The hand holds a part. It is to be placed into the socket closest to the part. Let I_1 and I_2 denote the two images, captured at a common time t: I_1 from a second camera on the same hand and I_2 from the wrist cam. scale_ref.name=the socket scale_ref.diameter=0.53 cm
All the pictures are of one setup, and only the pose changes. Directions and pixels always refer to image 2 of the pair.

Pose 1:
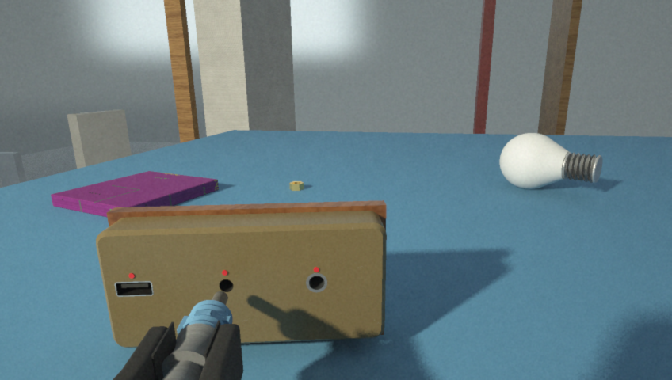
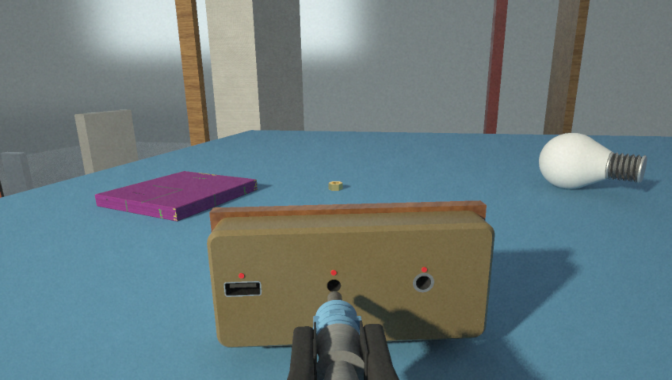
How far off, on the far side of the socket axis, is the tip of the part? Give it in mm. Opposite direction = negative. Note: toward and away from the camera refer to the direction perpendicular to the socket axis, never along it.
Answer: 0.0
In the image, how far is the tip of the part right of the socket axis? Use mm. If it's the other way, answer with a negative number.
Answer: 0.0
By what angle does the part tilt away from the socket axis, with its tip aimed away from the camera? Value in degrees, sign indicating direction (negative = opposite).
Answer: 0.0

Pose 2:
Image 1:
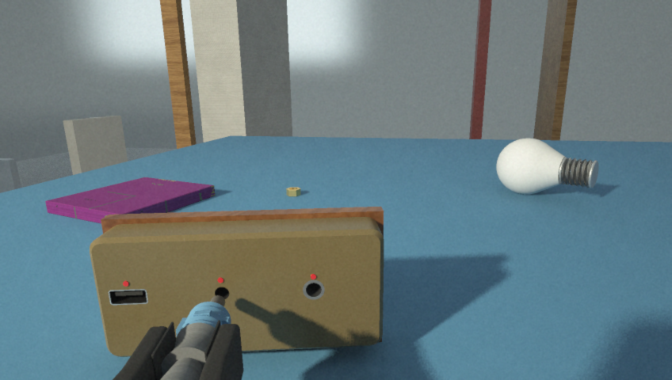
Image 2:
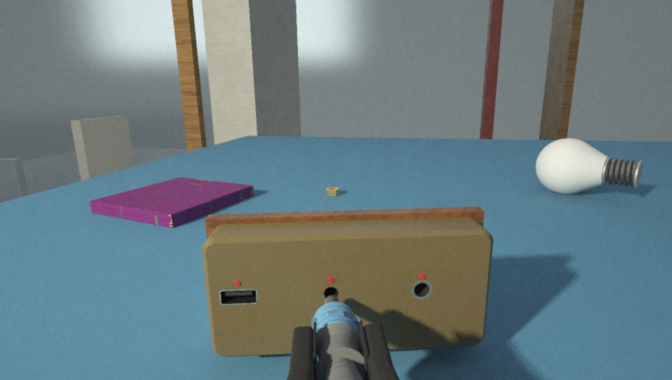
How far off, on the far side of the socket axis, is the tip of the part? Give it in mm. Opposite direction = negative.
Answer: 0.0
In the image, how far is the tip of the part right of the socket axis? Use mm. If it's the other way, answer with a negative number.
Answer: 0.0
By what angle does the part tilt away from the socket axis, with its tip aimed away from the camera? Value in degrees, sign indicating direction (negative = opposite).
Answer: 2.7

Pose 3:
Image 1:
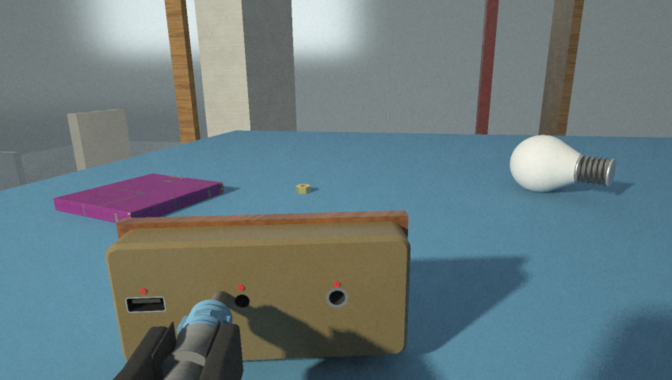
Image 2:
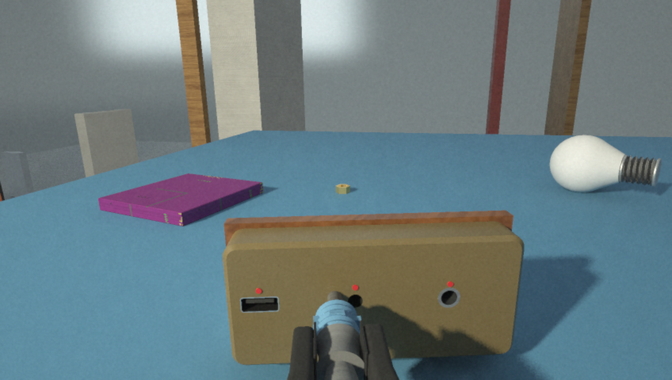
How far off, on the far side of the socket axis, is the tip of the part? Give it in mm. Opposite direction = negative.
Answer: -2.7
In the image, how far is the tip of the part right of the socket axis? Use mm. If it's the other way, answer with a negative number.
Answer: -7.0
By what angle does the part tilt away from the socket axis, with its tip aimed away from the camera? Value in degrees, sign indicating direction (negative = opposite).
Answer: -0.1

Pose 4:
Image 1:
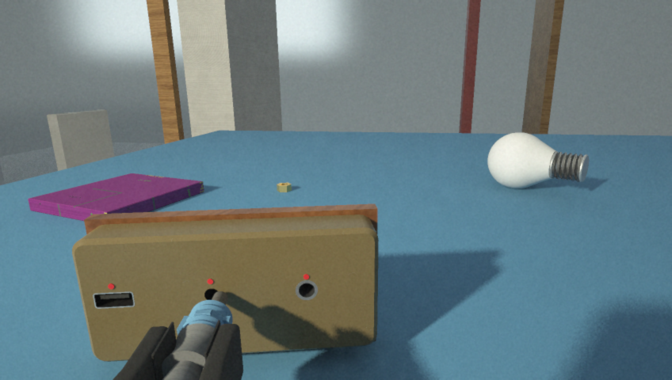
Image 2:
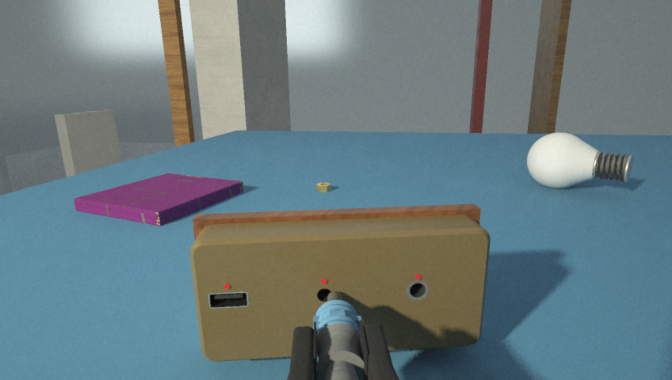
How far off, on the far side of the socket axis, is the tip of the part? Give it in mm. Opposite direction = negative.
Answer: 0.4
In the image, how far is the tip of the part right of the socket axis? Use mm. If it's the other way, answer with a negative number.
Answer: 3.5
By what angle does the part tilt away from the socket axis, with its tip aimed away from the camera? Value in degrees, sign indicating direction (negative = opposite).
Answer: 0.2

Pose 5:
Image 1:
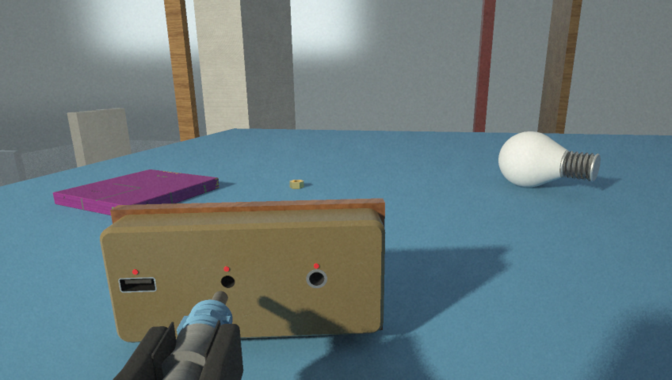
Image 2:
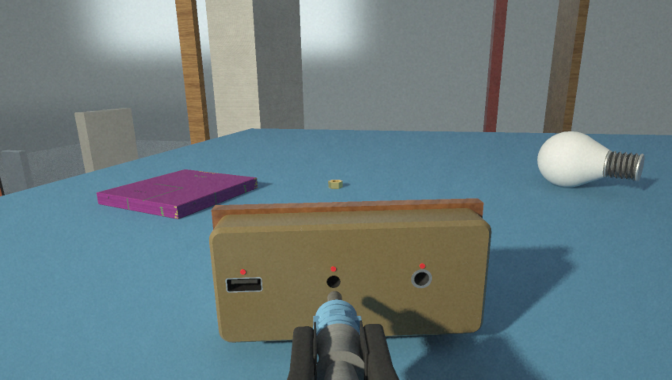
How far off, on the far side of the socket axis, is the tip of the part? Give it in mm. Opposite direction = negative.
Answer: -0.1
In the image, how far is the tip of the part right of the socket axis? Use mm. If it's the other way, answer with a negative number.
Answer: 0.0
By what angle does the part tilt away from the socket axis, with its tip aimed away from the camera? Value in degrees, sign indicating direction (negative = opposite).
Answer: 0.0

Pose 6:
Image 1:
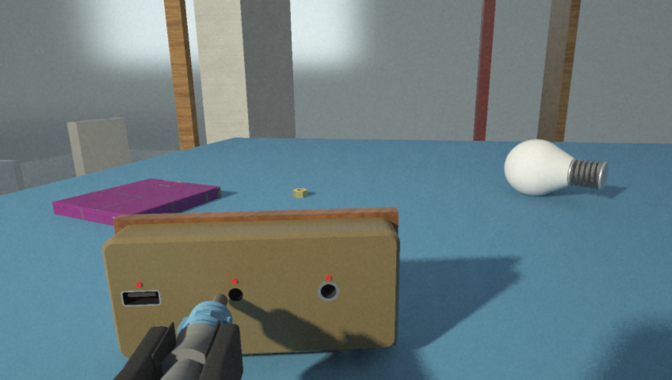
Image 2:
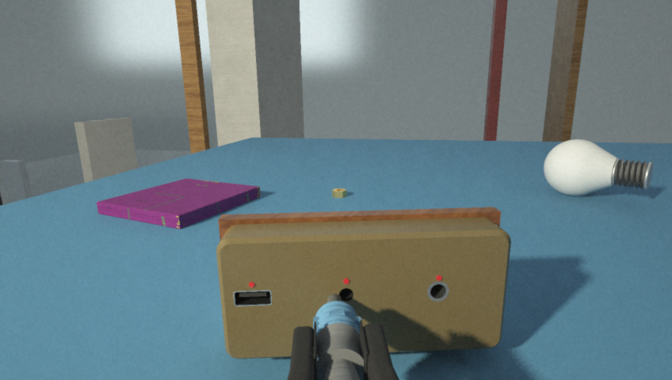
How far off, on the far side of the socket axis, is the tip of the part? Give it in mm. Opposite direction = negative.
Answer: -0.5
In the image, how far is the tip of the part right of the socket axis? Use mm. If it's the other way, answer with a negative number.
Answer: -4.4
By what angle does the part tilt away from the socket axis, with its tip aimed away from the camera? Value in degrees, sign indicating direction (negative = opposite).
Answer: 1.2
